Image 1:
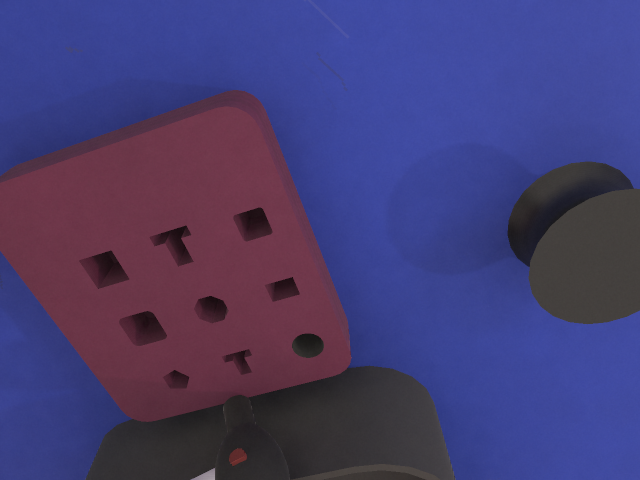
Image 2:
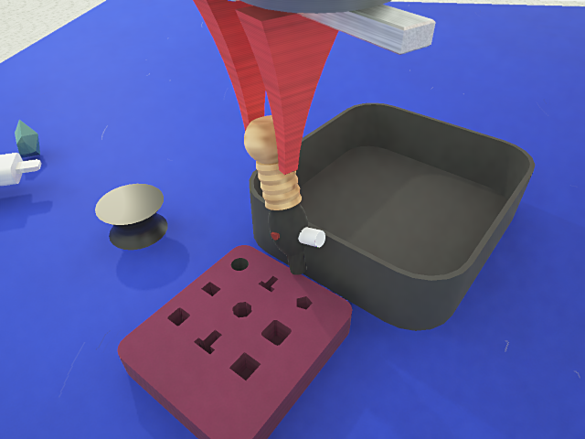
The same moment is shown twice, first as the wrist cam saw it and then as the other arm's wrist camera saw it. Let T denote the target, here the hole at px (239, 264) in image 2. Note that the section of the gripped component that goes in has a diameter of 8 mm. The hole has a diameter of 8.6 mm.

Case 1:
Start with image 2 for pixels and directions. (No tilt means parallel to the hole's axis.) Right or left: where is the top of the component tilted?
left
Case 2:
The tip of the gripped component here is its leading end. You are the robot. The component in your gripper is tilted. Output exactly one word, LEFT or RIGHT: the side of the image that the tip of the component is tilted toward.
RIGHT
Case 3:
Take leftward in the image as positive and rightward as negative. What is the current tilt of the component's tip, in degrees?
-9°
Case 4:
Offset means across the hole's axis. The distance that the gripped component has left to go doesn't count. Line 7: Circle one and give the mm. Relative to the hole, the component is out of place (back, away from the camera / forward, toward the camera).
Forward, toward the camera, 7.9 mm
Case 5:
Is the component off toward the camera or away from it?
toward
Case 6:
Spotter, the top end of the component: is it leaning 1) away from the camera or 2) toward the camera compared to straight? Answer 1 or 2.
1
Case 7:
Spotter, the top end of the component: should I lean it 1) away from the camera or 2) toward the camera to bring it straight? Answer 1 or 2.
2
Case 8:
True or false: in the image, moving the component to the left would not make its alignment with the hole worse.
True
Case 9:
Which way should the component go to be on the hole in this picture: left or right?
left
